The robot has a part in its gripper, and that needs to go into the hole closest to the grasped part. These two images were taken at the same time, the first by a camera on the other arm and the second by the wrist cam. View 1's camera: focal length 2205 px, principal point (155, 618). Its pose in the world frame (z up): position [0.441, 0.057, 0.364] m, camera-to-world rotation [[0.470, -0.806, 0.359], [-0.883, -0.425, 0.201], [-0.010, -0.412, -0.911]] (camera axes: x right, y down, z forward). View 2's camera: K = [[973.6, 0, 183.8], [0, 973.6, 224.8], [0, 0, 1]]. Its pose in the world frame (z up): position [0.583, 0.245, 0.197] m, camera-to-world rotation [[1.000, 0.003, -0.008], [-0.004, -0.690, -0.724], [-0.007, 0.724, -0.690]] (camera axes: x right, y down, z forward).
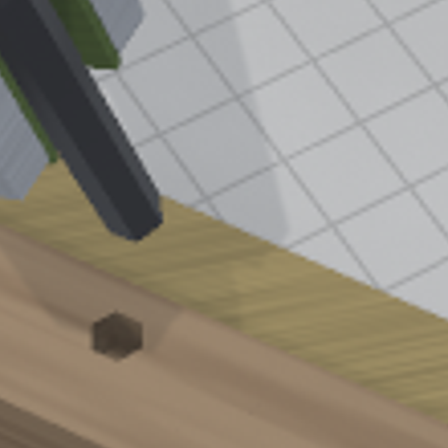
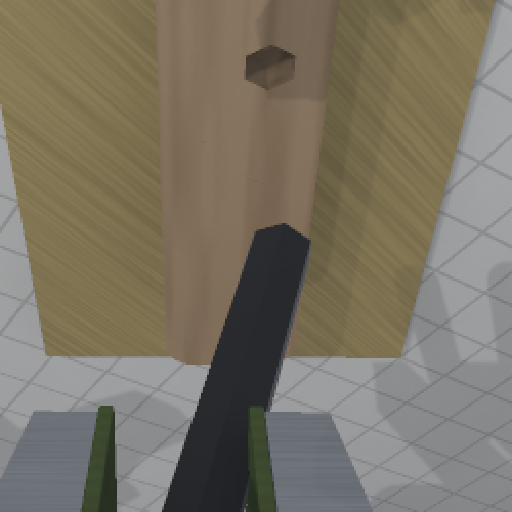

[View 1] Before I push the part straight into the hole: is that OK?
Not yet. Swing the part's back end 14.3 deg right and 8.7 deg away from the camera, pivoting on its tip. Move the part 3.6 mm left and 1.9 mm away from the camera. Then slide it straight in.

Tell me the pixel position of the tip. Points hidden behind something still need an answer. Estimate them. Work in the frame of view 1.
(136, 215)

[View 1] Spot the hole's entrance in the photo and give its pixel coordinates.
(116, 336)

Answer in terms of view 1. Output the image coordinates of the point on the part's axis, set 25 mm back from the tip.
(86, 134)

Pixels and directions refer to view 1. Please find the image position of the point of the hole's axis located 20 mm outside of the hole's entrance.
(113, 264)

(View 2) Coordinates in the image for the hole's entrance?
(269, 67)

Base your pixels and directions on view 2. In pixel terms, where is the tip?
(282, 245)

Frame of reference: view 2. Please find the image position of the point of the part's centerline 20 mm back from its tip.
(253, 345)

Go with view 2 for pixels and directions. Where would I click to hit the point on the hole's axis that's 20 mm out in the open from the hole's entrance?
(277, 152)

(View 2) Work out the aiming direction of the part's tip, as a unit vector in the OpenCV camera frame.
[0.26, -0.60, 0.76]

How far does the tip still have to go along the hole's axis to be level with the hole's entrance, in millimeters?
34.8 mm

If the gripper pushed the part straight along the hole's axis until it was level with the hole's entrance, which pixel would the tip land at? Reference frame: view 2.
(269, 88)

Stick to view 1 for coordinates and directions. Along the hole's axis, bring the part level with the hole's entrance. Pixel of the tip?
(140, 346)

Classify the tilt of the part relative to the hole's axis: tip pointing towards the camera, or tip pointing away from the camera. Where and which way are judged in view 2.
Away

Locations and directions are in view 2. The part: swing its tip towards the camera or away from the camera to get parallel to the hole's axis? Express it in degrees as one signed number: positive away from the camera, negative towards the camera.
-10.0
